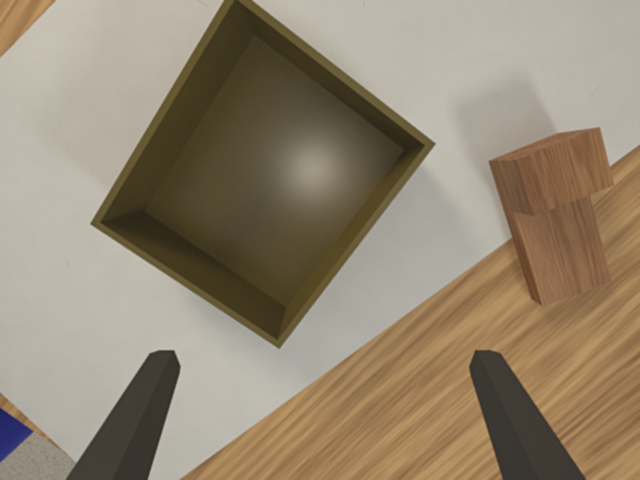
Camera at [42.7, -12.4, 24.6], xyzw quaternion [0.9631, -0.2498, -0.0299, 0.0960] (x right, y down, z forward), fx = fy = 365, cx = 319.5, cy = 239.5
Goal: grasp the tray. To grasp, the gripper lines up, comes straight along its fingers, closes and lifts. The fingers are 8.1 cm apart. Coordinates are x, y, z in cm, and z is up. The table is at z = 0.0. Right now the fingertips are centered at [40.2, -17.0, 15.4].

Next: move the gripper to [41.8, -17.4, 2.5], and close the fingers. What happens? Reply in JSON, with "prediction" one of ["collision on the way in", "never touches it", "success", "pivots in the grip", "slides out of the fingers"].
{"prediction": "success"}

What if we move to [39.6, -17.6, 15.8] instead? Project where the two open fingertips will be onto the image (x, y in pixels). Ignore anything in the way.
[169, 392] and [469, 393]

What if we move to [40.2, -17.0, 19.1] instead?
[96, 466] and [556, 467]
